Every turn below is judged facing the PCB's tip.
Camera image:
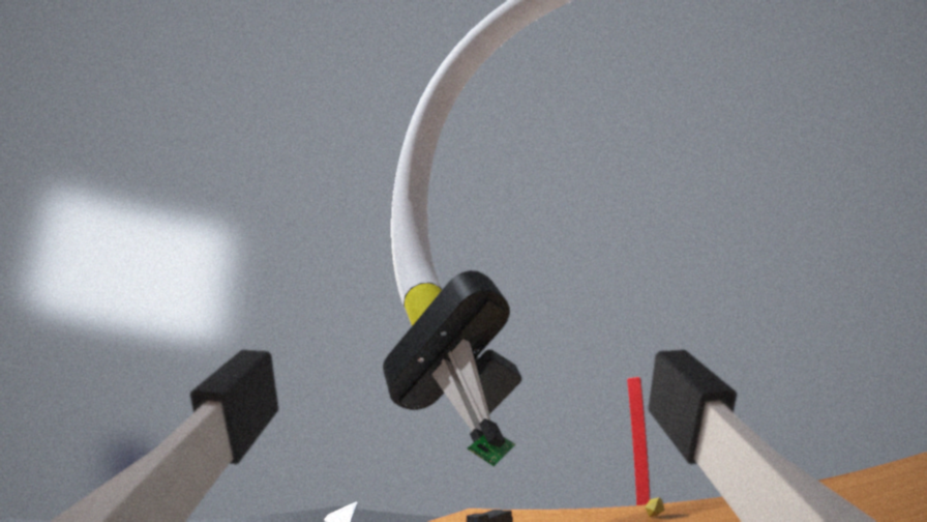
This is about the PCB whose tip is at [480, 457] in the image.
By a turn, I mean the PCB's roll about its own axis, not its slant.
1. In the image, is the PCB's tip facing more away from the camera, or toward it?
toward
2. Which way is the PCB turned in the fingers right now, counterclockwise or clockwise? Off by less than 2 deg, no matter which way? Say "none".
counterclockwise
